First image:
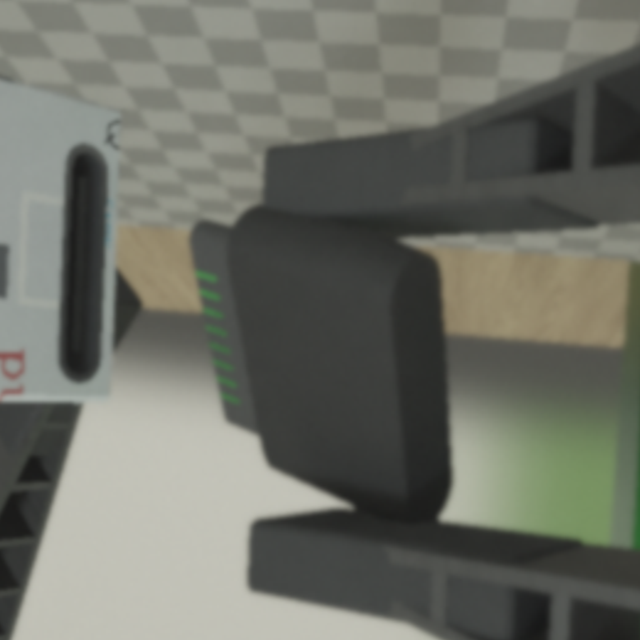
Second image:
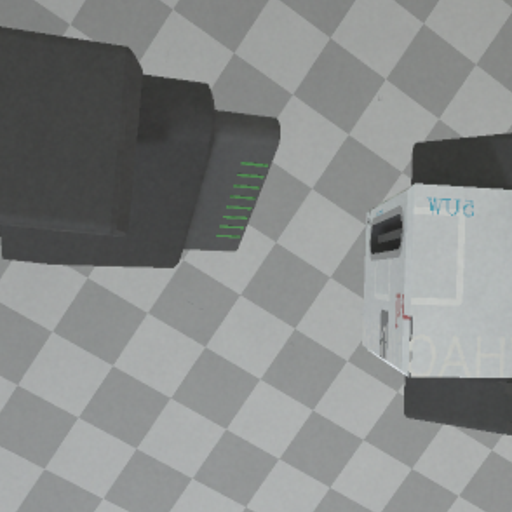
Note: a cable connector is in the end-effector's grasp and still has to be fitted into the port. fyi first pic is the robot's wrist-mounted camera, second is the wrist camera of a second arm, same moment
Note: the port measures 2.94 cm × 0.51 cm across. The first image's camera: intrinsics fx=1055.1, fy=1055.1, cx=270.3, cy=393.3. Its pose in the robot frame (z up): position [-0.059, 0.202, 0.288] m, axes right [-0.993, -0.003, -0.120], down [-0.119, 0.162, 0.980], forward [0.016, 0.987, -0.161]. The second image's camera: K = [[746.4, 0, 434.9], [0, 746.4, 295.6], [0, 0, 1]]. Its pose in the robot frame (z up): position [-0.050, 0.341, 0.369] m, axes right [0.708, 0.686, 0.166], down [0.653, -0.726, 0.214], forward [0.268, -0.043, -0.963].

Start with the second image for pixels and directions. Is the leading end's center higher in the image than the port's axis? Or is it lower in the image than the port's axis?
higher

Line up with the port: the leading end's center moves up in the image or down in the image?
down

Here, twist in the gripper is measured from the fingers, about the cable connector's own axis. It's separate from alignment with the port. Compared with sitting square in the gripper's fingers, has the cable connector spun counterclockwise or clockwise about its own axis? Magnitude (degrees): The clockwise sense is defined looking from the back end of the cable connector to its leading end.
counterclockwise, 31°

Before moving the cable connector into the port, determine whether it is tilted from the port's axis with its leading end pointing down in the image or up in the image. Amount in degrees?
down, 1°

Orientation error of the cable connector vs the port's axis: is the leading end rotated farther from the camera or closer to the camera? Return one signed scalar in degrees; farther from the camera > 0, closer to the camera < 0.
14

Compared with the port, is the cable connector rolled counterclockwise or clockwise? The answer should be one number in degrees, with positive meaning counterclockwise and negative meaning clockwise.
31

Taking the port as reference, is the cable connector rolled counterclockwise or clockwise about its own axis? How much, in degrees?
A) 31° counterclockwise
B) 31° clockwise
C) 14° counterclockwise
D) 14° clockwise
A

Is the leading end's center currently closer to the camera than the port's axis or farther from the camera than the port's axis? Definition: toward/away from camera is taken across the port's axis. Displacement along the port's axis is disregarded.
closer

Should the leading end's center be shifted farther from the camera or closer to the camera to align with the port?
farther

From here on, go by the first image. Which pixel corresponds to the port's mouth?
[83, 264]

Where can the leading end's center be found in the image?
[218, 326]

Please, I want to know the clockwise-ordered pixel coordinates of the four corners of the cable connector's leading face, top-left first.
[184, 229], [211, 215], [248, 411], [224, 427]

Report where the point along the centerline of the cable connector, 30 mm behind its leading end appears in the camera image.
[413, 397]

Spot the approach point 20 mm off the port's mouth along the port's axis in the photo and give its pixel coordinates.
[190, 258]

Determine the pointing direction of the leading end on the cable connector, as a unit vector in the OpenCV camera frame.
[-0.72, -0.29, 0.63]

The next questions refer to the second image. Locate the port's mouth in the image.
[384, 236]

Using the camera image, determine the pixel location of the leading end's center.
[255, 190]

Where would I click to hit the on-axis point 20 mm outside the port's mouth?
[255, 229]

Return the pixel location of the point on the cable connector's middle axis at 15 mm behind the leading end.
[142, 181]

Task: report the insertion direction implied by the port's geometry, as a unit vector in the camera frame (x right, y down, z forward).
[0.97, 0.03, 0.24]

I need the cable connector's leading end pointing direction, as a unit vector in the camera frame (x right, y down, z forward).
[0.88, 0.01, 0.47]

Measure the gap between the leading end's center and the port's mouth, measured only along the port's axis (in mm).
20.2 mm

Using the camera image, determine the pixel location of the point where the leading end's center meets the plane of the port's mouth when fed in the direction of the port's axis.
[394, 199]

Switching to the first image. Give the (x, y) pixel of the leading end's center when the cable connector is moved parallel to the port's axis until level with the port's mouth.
[110, 325]

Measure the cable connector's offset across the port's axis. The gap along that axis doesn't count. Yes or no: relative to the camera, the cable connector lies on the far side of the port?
Yes
